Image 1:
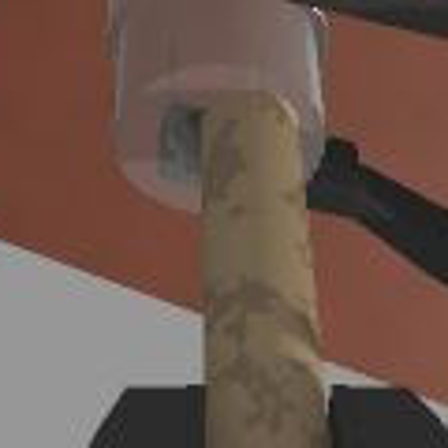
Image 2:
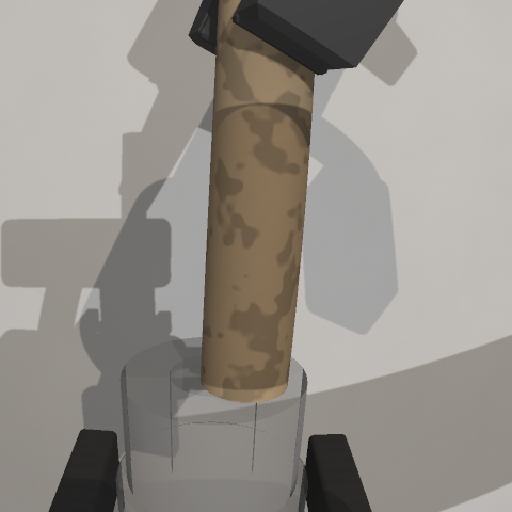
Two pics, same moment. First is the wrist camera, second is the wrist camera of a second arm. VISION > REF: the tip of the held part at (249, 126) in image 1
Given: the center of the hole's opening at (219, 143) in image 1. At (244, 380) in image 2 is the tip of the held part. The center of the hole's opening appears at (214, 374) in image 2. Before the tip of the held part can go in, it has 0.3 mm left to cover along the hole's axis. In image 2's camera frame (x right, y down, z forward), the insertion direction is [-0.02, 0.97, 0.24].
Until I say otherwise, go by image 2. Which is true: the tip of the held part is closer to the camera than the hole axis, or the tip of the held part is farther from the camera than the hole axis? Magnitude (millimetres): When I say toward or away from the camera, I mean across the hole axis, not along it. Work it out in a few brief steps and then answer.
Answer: Image 2: tip at (244, 380), hole at (214, 374)
Image 1: tip at (249, 126), hole at (219, 143)
Let g be the gap along the axis, d the offset away from image 2's camera, and s the offset to the right in image 2
s ≈ 3.5 mm
In image 2 it looks -0.7 mm out along the axis: 0.88 g + 0.47 d - 0.01 s = -0.7
In image 1 it looks 3.1 mm across the axis (right is positive): -0.93 d + 0.36 s = 3.1
Solving: g = 0.3 mm, d = -2.0 mm
Answer: closer, 2.0 mm
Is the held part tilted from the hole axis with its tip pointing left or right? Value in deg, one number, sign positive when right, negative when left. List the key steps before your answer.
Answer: Tip at (244, 380)
30 mm back along its center line: (262, 113)
If it were straight, that would be at (253, 113)
The difference has a component of 9.3 px right
At about 9.81 px/mm, that's 9.3 / 9.81 = 0.9 mm
Its rear end leans asin(0.9 / 30) = 2° that way, so its tip points left
Answer: -2
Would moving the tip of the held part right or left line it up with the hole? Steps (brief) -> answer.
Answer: Tip at (244, 380), hole at (214, 374)
Gap along the axis ≈ 0.3 mm
Pushed straight in, it lands at (243, 383)
Its miss has a component of 30.2 px right
Scale that way ≈ 8.53 px/mm
Offset = 30.2 / 8.53 = 3.5 mm
Answer: left
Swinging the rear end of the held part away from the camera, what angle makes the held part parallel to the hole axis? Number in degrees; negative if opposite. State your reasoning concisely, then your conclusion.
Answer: If it were straight, the held part would be seen about 62° from end-on
It's seen about 62° from end-on
Its rear end leans 62 - 62 = 0°
Answer: 0
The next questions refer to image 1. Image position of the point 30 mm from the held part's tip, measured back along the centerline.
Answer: (262, 369)
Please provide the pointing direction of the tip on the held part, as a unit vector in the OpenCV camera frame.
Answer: [0.00, -0.61, 0.80]
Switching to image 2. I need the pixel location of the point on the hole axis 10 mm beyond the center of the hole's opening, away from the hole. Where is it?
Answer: (215, 295)
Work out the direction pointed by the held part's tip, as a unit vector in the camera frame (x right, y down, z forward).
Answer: [-0.05, 0.97, 0.23]
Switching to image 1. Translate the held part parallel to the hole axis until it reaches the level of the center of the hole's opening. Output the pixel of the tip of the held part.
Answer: (249, 124)
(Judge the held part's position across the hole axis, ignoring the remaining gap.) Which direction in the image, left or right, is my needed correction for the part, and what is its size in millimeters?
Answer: Left, 3.2 mm
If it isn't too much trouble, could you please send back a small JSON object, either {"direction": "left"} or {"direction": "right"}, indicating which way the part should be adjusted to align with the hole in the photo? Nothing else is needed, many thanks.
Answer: {"direction": "left"}
